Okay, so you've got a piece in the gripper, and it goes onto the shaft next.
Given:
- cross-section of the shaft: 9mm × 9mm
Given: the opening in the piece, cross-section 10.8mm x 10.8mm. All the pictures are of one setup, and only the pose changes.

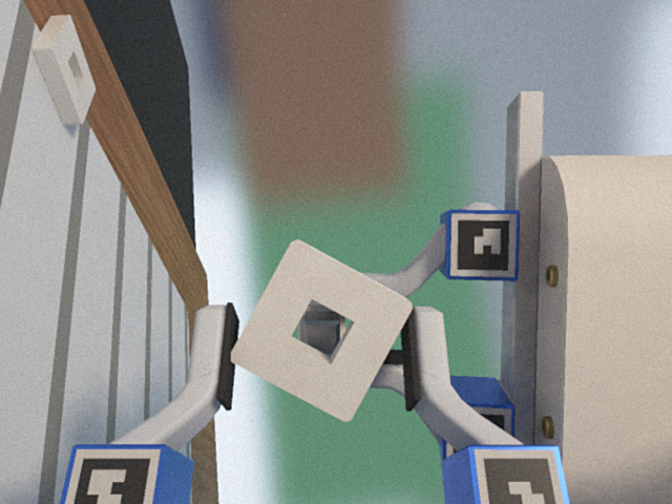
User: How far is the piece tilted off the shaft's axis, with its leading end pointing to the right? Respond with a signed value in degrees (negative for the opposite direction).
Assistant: 0
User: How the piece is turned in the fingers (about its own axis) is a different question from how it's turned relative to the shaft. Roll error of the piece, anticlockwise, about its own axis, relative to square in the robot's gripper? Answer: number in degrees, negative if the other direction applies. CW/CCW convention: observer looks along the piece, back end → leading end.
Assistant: -28
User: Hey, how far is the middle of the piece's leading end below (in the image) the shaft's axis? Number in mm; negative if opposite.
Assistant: -4
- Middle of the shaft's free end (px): [321, 339]
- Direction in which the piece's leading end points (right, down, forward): [-0.03, -0.04, 1.00]

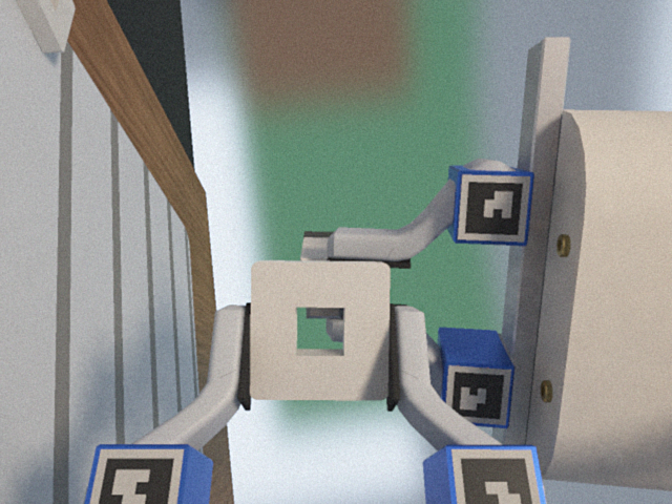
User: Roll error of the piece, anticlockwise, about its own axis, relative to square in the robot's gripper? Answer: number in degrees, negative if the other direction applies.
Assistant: 0
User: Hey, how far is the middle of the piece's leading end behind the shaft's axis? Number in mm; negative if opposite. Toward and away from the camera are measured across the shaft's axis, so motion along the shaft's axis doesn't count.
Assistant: 5
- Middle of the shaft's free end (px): [324, 302]
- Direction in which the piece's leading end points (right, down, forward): [-0.03, -0.04, 1.00]

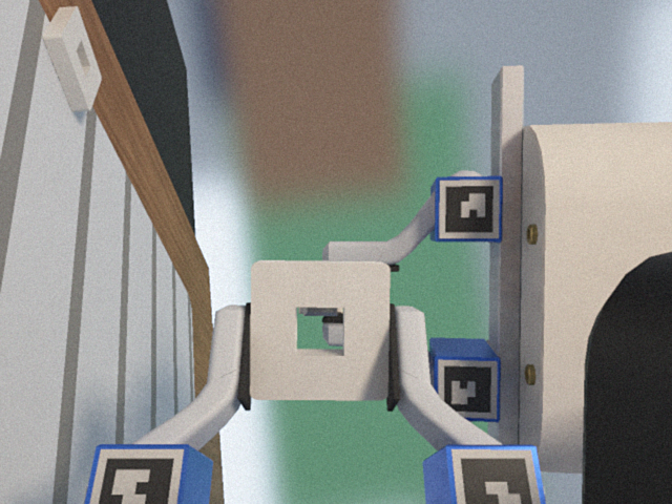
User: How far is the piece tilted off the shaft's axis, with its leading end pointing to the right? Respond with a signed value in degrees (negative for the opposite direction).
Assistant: 0
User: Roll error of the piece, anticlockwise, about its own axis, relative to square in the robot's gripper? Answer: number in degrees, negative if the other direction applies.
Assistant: 0
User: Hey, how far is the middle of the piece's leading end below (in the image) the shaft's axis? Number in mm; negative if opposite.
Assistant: 5
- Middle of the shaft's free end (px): [320, 299]
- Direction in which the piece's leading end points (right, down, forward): [-0.03, -0.04, 1.00]

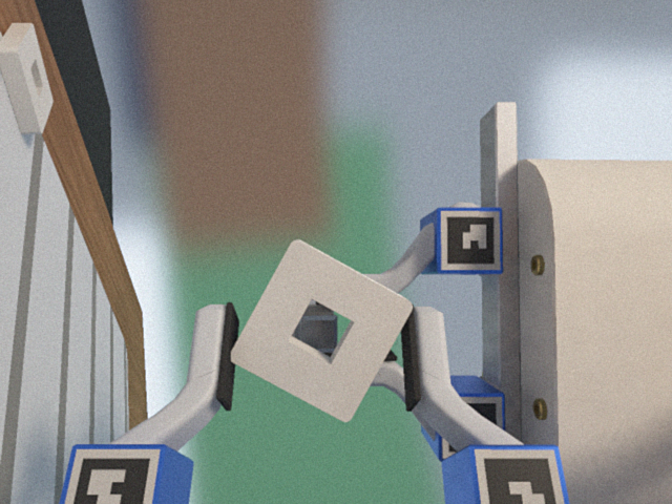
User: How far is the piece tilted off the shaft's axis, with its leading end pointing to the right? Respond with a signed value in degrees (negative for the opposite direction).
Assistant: 8
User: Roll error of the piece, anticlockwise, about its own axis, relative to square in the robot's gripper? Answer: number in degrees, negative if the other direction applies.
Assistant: -28
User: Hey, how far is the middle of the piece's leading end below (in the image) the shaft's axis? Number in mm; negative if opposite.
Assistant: -2
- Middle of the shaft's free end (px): [320, 334]
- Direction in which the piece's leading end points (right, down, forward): [-0.03, -0.04, 1.00]

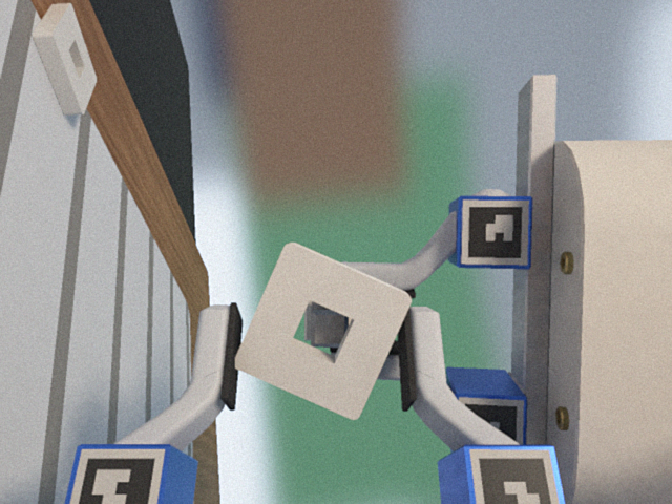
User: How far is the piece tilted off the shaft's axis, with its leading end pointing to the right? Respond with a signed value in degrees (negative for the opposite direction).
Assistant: 2
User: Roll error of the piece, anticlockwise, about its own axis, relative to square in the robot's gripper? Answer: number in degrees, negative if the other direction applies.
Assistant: -23
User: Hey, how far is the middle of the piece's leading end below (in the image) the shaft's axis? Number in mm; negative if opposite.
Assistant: -1
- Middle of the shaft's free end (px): [329, 329]
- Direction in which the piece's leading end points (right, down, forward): [0.01, -0.05, 1.00]

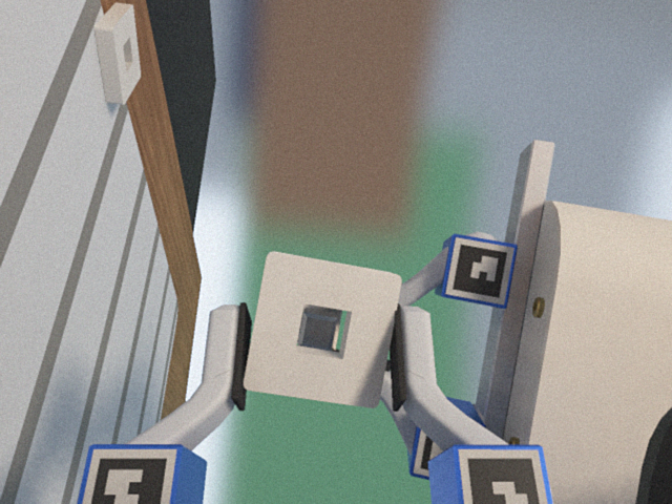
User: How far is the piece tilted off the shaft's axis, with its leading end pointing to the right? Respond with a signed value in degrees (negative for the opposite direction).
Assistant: -4
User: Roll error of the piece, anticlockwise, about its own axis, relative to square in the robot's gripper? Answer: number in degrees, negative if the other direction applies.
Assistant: -10
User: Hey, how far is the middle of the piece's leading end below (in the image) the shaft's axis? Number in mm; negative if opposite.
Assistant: -3
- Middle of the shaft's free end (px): [317, 332]
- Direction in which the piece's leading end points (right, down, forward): [-0.12, -0.03, 0.99]

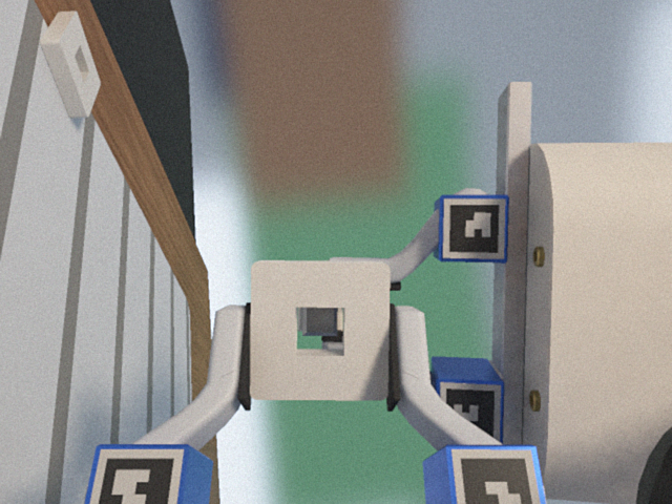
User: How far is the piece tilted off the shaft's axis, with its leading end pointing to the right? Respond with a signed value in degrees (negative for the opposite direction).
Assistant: 0
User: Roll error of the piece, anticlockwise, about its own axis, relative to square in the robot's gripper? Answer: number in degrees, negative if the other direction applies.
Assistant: 0
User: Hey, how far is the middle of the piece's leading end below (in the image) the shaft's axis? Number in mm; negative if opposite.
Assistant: 0
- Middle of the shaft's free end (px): [320, 319]
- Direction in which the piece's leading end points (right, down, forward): [-0.03, -0.04, 1.00]

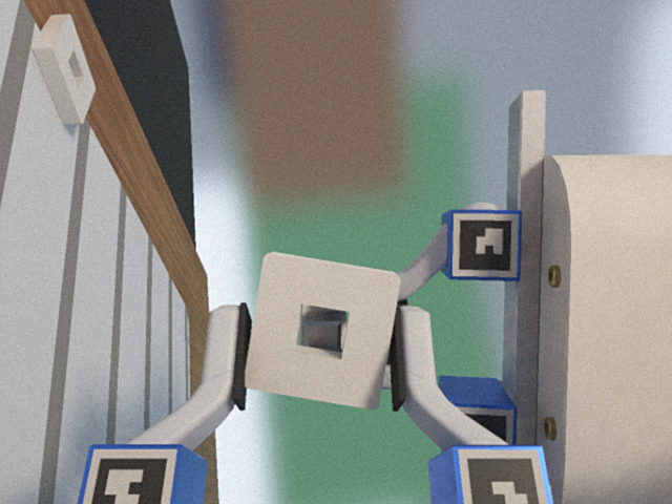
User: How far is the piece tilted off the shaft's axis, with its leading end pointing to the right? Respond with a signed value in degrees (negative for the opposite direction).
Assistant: 2
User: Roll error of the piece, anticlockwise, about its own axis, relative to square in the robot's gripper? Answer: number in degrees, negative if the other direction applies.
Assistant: -9
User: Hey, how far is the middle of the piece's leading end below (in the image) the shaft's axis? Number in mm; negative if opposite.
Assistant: -4
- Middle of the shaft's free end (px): [323, 340]
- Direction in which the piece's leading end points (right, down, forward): [0.01, -0.03, 1.00]
